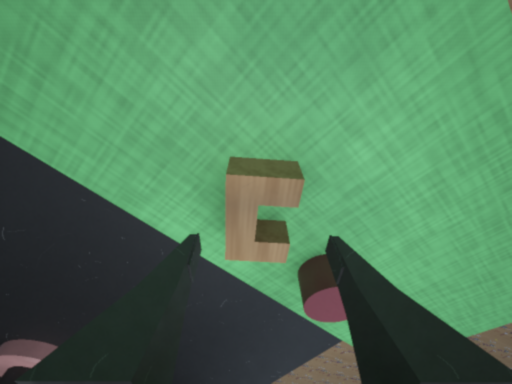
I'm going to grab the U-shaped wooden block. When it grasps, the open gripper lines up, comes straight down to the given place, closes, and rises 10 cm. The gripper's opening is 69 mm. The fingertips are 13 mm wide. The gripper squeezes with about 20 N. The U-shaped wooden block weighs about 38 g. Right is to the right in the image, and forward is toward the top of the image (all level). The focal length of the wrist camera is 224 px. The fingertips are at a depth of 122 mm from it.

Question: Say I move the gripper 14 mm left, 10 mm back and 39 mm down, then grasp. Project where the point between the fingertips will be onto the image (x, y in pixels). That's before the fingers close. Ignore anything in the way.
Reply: (242, 212)

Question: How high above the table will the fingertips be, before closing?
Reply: 12 mm

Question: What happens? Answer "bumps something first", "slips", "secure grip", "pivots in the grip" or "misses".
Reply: secure grip

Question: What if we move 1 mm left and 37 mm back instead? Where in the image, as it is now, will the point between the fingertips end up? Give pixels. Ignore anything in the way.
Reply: (261, 284)

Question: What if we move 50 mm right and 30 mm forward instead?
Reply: (371, 196)

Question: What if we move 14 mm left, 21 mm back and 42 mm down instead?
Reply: (243, 221)

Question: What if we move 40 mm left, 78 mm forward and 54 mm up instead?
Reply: (29, 138)
